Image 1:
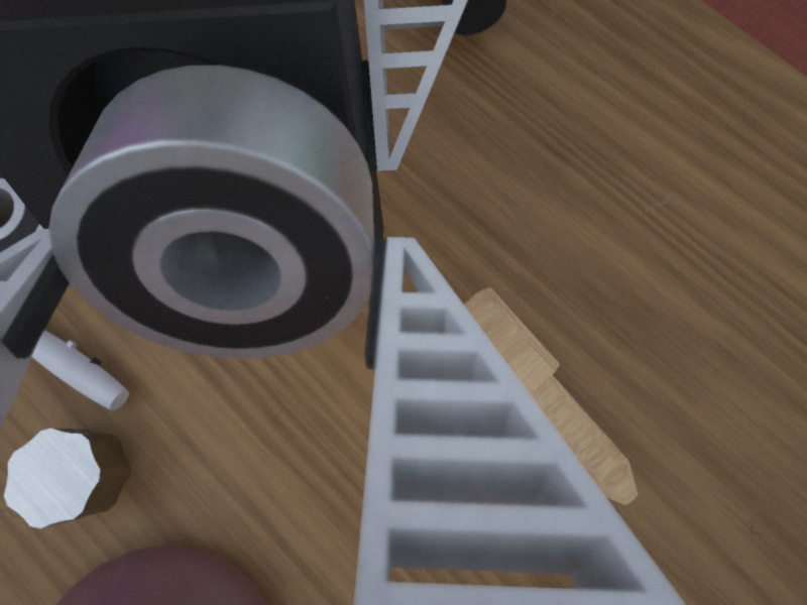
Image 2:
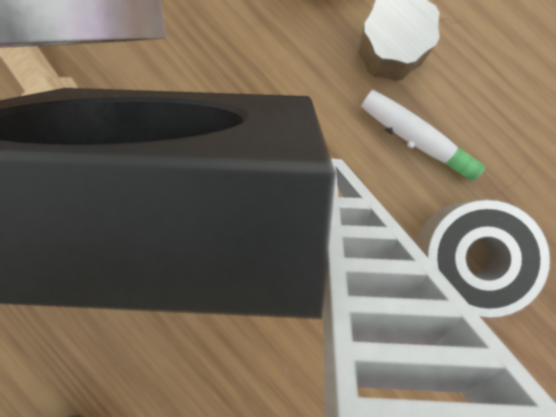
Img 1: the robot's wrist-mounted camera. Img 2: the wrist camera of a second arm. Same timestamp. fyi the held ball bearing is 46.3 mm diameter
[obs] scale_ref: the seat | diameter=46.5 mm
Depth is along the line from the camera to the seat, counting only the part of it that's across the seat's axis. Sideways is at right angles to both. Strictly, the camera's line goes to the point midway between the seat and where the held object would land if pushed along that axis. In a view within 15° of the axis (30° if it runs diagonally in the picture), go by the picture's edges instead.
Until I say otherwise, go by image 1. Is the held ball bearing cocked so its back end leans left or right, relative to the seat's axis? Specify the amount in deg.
3° right
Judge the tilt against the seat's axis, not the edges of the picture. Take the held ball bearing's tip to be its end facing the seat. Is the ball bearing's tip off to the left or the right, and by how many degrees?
The left, 3°
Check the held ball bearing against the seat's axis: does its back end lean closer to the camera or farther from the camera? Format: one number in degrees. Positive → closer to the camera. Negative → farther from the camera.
3
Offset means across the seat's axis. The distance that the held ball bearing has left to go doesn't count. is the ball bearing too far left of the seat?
no
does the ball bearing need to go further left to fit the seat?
yes
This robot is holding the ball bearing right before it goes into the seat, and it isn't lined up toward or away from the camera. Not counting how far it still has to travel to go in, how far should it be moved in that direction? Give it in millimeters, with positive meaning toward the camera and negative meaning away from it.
-10.2 mm
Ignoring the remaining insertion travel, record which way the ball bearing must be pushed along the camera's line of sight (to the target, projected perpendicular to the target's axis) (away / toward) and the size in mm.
Away, 10.2 mm
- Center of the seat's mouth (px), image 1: x=189, y=171
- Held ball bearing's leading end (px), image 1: x=238, y=194
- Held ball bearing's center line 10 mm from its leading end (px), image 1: x=230, y=235
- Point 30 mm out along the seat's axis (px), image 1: x=139, y=291
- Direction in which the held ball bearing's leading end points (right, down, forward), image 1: [-0.06, -0.77, 0.64]
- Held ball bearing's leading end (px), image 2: x=29, y=44
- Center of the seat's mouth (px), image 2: x=122, y=113
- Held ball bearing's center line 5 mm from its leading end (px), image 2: x=19, y=12
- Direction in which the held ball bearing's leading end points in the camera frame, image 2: [0.05, 0.91, 0.40]
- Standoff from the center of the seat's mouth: 11.9 mm
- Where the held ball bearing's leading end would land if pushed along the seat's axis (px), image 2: x=43, y=114
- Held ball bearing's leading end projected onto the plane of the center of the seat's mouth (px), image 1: x=251, y=153
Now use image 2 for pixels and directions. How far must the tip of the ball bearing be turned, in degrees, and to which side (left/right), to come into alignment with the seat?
4 degrees, left
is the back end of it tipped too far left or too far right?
left
